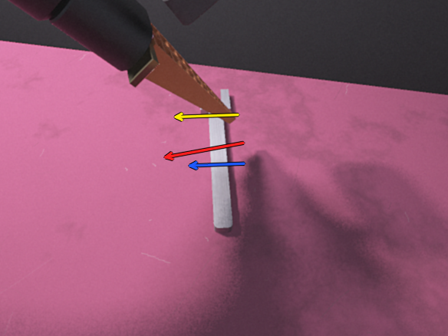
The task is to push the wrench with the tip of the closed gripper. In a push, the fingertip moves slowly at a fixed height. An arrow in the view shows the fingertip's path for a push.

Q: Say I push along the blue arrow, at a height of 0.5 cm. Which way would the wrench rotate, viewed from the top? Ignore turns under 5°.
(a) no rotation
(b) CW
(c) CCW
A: b
